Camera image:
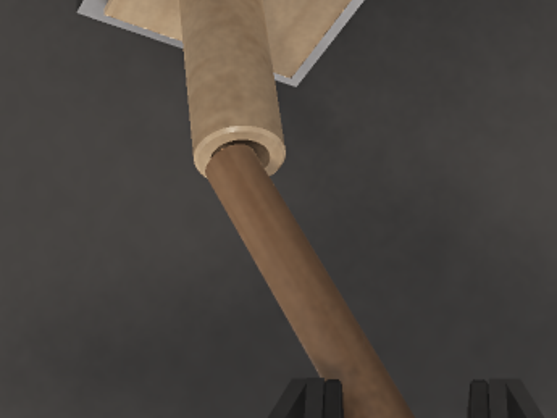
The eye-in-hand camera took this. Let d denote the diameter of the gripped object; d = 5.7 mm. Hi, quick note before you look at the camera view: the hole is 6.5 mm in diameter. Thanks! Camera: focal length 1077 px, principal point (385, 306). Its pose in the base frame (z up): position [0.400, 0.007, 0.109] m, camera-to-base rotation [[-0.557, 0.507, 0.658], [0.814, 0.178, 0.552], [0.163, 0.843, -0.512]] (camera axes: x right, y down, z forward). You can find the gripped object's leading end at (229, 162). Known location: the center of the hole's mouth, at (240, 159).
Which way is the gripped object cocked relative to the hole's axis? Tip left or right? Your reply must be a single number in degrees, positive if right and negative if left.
-19.0

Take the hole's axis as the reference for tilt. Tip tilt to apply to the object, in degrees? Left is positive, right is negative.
-19.0°

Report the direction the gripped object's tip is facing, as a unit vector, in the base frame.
[0.17, -0.28, -0.95]

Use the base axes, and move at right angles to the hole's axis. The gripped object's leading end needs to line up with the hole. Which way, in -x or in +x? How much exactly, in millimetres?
+x, 1.1 mm

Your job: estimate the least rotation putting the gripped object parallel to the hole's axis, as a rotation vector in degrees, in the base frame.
[16, 10, 0]

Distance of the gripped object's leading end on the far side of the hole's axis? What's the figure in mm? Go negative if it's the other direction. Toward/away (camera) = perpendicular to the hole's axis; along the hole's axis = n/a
-2.0

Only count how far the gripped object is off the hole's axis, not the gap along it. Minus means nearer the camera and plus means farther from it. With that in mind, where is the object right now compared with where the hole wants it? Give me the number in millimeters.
-2.0 mm

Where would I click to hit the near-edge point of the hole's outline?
(238, 139)

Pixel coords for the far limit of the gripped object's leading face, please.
(231, 178)

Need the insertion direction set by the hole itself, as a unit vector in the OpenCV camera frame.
[-0.16, -0.84, 0.51]

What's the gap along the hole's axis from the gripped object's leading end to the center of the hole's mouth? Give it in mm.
1.9 mm

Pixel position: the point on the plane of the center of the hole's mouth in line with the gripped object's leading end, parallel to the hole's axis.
(227, 148)

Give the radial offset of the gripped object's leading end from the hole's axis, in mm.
2.4 mm
